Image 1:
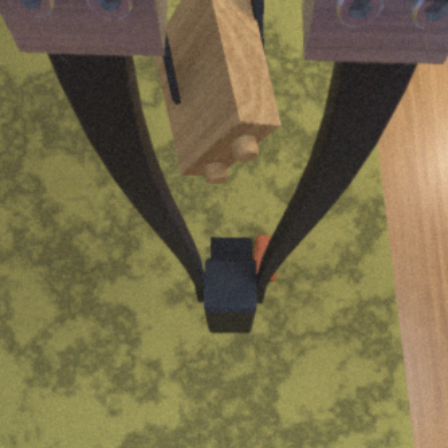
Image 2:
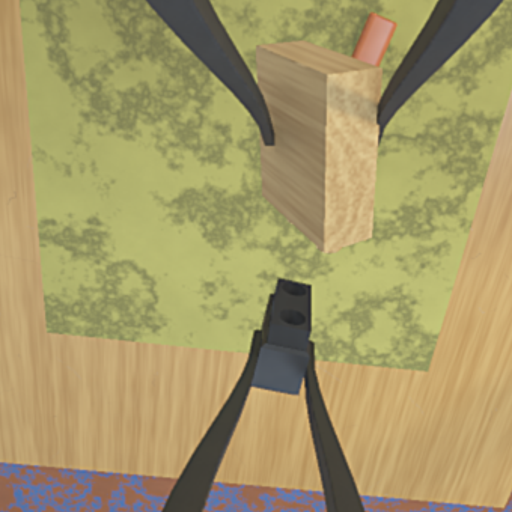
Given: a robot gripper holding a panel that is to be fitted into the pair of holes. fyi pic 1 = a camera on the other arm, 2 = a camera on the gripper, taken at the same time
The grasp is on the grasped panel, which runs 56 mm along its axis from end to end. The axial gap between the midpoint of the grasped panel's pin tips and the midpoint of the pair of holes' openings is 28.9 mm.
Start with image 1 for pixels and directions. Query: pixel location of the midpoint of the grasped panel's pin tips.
(231, 169)
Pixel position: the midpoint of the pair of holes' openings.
(231, 255)
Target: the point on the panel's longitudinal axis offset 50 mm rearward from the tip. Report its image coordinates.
(199, 30)
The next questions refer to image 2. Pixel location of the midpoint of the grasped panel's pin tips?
(313, 232)
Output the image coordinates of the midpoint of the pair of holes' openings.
(293, 302)
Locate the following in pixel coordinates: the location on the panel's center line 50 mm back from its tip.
(314, 77)
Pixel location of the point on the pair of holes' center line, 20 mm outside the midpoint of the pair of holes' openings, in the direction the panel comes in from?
(307, 250)
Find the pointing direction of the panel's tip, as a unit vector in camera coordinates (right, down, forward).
[-0.02, 0.90, 0.44]
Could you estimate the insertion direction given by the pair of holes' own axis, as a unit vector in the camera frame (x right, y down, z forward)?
[-0.25, 0.93, 0.26]
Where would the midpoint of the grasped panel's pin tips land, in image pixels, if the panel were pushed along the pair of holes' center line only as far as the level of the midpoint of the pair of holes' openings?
(292, 311)
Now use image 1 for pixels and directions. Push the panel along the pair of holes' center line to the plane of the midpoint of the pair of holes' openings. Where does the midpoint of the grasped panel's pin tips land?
(230, 248)
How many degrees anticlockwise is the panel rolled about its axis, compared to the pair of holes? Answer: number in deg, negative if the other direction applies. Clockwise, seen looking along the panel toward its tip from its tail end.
32
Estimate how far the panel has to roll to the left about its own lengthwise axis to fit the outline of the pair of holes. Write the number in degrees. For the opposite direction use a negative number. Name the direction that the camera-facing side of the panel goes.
32
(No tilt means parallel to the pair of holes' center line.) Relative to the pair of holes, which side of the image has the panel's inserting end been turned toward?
Right
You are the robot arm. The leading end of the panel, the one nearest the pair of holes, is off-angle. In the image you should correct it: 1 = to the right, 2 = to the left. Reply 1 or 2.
2
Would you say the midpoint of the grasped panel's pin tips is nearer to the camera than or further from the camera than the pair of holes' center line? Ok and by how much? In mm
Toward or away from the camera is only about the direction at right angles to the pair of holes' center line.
Nearer, 6.2 mm
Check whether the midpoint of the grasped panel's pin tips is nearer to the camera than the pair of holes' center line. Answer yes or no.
Yes
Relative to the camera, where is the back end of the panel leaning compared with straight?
Toward the camera
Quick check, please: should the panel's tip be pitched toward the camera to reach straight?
Yes
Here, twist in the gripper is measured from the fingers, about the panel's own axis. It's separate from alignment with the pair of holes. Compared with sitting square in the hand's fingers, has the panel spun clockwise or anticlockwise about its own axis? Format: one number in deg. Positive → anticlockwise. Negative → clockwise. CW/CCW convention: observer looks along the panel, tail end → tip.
32
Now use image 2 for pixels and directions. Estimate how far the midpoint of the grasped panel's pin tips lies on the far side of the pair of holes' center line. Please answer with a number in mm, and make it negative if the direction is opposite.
-6.2
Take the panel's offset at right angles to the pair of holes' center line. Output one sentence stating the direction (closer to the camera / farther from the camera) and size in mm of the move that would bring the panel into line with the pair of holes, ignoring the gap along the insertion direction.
Move it 6.2 mm farther from the camera.
